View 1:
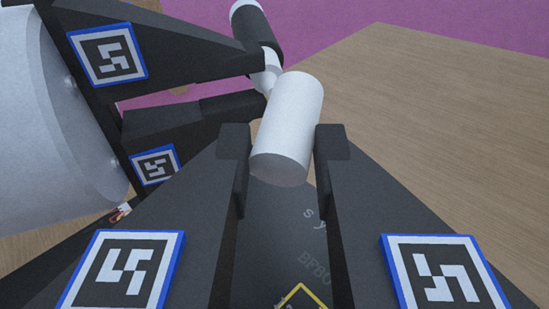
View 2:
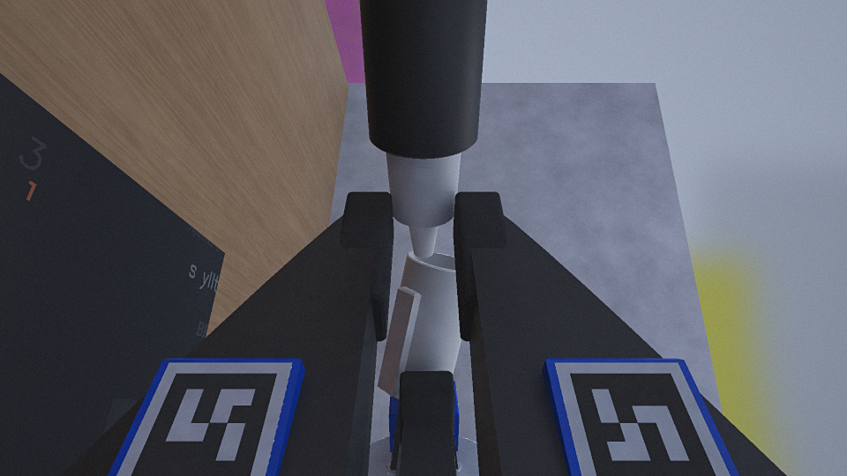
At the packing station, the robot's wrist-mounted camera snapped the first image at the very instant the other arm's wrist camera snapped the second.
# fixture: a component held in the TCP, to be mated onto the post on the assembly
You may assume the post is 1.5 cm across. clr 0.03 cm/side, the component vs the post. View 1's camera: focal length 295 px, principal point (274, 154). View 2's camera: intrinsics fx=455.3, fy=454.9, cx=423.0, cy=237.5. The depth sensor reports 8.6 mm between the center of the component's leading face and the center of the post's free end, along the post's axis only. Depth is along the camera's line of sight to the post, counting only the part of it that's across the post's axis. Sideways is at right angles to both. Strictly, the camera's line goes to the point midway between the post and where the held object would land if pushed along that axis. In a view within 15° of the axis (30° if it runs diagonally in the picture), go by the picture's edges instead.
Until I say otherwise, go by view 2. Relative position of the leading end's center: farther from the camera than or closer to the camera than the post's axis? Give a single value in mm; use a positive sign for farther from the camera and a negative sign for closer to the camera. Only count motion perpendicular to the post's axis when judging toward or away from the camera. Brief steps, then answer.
View 2: leading end at (442, 260), post at (423, 252)
View 1: leading end at (298, 91), post at (272, 93)
Let g be the gap along the axis, d the offset away from view 2's camera, and s the offset to the right in view 2
s ≈ 4.6 mm
In view 2 it looks 2.2 mm out along the axis: 0.81 g - 0.59 d + 0.02 s = 2.2
In view 1 it looks 9.0 mm across the axis (right is positive): 0.97 d + 0.22 s = 9.0
Solving: g = 8.6 mm, d = 8.2 mm
So: 8.2

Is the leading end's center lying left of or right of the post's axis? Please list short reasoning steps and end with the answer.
Leading end at (442, 260), post at (423, 252)
Gap along the axis ≈ 8.6 mm
Pushed straight on, it lands at (443, 232)
Its miss has a component of 19.8 px right
Scale that way ≈ 4.29 px/mm
Offset = 19.8 / 4.29 = 4.6 mm
So: Right

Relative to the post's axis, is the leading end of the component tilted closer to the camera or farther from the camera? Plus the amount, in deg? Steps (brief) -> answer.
Leading end at (442, 260)
30 mm back along its center line: (418, 369)
If it were straight, that would be at (440, 343)
The difference has a component of 34.7 px closer to the camera
At about 2.83 px/mm, that's 34.7 / 2.83 = 12.3 mm
Its rear end leans asin(12.3 / 30) = 24° that way, so its leading end points farther from the camera
So: Farther, 24 deg

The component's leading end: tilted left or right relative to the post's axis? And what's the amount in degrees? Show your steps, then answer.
Leading end at (442, 260)
30 mm back along its center line: (418, 369)
If it were straight, that would be at (440, 343)
The difference has a component of 21.5 px left
At about 3.63 px/mm, that's 21.5 / 3.63 = 5.9 mm
Its rear end leans asin(5.9 / 30) = 11° that way, so its leading end points right
So: Right, 11 deg
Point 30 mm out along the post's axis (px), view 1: (289, 142)
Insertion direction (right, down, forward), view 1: [-0.18, -0.67, 0.72]
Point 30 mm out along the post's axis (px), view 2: (423, 343)
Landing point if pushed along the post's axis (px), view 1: (293, 79)

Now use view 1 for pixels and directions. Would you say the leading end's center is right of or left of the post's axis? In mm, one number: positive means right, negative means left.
9.2
